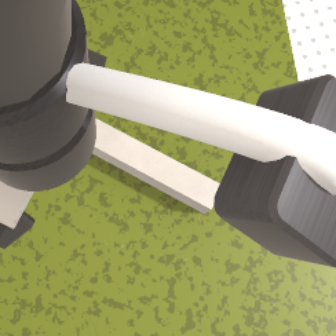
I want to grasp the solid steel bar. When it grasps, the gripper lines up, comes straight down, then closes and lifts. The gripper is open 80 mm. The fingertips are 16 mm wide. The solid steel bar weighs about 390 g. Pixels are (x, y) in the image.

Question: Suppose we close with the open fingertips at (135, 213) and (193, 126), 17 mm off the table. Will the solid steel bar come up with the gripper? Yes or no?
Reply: Yes
